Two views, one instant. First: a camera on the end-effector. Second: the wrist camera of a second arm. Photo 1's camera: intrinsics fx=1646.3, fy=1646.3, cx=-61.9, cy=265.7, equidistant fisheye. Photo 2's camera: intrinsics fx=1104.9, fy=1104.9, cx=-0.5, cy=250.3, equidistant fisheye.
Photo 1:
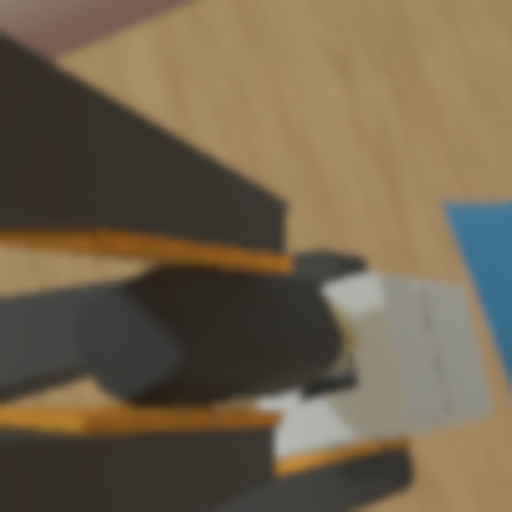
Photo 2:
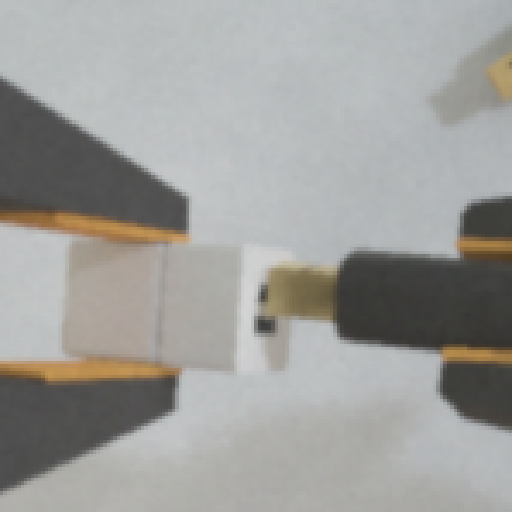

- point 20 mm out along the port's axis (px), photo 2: (387, 317)
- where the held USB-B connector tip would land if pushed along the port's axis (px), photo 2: (271, 286)
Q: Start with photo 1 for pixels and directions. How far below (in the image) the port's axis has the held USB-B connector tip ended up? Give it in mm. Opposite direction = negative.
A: -3.9
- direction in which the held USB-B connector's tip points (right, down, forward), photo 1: [0.57, 0.03, 0.82]
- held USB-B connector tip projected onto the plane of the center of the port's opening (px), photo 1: (326, 334)
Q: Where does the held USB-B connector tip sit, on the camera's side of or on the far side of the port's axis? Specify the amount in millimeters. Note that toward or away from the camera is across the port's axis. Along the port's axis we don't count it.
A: camera's side, 0.2 mm
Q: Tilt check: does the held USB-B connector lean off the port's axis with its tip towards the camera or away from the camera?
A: away
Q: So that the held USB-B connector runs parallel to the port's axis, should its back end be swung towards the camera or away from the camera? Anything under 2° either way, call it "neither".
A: away
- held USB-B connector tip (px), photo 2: (275, 286)
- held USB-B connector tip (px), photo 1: (324, 334)
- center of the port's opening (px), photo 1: (323, 365)
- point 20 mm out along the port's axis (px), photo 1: (250, 363)
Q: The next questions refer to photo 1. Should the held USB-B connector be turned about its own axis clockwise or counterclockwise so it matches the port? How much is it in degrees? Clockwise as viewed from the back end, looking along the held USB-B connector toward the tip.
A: clockwise, 13°
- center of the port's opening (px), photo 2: (266, 310)
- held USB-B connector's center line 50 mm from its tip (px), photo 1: (138, 337)
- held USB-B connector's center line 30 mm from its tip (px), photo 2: (461, 306)
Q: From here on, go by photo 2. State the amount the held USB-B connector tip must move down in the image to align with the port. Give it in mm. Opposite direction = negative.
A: 3.7
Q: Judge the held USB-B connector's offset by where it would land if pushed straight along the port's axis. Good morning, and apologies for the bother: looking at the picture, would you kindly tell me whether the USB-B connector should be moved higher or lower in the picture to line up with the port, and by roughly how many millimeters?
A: Lower, by 3.7 mm
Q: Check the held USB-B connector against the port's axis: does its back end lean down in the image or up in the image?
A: down
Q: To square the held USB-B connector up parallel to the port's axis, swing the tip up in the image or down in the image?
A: down
